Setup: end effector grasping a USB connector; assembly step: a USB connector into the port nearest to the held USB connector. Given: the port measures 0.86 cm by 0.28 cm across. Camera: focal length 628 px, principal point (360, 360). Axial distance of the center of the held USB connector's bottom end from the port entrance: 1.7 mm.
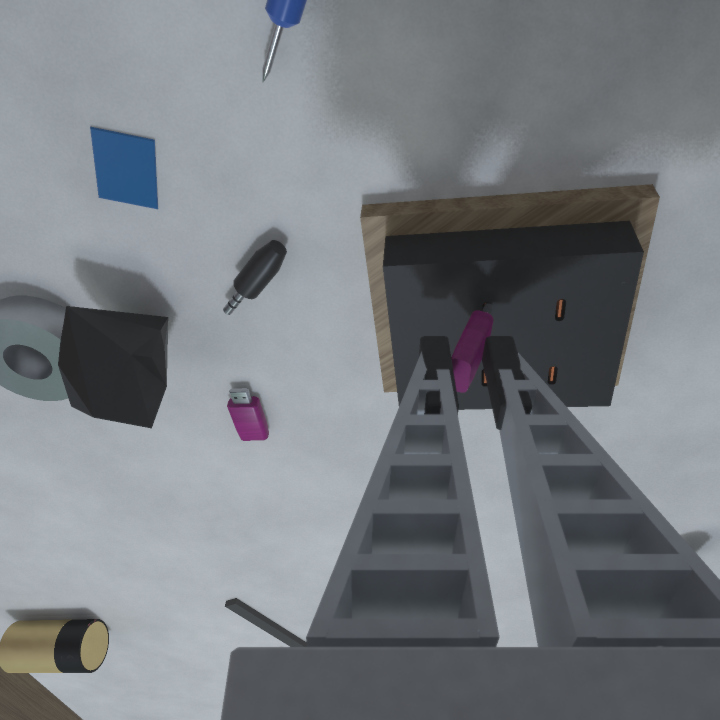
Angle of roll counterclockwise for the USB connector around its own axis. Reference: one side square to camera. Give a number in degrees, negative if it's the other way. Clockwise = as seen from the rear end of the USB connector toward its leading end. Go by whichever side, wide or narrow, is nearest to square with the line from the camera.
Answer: 11.1
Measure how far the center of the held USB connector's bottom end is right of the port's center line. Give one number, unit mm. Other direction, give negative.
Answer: 0.2
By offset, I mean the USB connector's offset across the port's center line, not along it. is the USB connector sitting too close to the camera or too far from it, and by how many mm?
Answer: too close to the camera, 1.5 mm
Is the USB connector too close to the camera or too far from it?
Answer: Too close
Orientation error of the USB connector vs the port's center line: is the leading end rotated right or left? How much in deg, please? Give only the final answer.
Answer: Right, 19.9°
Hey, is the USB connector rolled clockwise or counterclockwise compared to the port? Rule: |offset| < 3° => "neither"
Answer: Clockwise
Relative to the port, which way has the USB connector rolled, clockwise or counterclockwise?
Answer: Clockwise
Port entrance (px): (486, 313)
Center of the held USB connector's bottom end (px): (487, 313)
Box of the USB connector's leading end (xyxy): [482, 302, 492, 323]
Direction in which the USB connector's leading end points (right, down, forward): [0.41, -0.66, 0.63]
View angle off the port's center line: 39.1°
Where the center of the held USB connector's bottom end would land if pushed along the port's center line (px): (487, 309)
